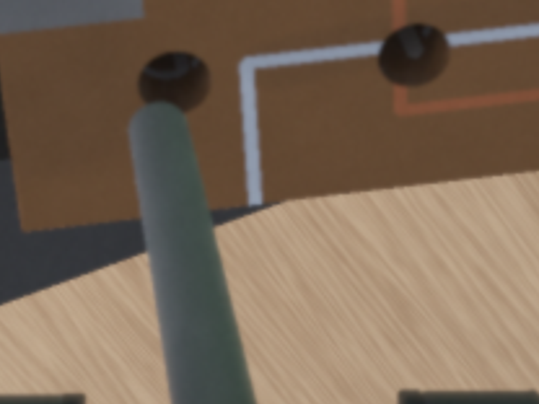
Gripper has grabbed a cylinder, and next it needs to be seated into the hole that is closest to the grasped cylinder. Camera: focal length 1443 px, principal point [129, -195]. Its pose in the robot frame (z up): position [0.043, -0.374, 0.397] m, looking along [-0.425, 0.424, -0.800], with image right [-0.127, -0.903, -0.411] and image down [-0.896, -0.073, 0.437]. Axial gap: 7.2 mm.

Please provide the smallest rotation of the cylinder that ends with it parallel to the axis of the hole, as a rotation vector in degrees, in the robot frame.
[-1, -7, -4]
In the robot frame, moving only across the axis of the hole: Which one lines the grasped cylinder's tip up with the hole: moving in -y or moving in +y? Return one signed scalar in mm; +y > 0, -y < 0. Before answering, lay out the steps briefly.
Move right ≈ 2.2 mm, along [0.02, -0.87, -0.49]
Move away from the camera ≈ 0.4 mm, along [-1.00, -0.04, 0.03]
y: 2.2 × -0.87 + 0.4 × -0.04 = -1.9 mm
Answer: -1.9
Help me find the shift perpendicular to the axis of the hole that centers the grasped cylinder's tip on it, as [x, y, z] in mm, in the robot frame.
[-0.4, -2.0, -1.1]
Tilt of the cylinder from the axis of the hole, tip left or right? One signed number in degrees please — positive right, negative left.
-1
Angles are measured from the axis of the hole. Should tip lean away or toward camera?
toward
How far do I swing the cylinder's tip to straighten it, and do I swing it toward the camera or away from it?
8°, toward the camera
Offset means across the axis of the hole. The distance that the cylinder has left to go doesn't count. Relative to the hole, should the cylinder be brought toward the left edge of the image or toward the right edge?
It should be brought toward the right edge.
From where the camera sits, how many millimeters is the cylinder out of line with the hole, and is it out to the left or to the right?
2.2 mm, to the left
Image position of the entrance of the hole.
[174, 83]
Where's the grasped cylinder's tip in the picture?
[158, 127]
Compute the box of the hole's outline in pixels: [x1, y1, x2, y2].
[137, 51, 211, 114]
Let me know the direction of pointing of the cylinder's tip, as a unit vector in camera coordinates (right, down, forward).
[-0.07, -0.24, 0.97]
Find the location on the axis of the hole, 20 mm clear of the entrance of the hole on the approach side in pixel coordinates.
[199, 217]
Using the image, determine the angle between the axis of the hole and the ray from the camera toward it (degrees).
34°
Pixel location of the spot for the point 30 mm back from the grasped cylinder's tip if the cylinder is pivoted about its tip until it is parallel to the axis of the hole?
[196, 371]
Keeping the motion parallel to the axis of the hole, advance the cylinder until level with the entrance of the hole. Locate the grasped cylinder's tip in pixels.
[151, 83]
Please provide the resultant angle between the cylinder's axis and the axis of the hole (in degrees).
9°
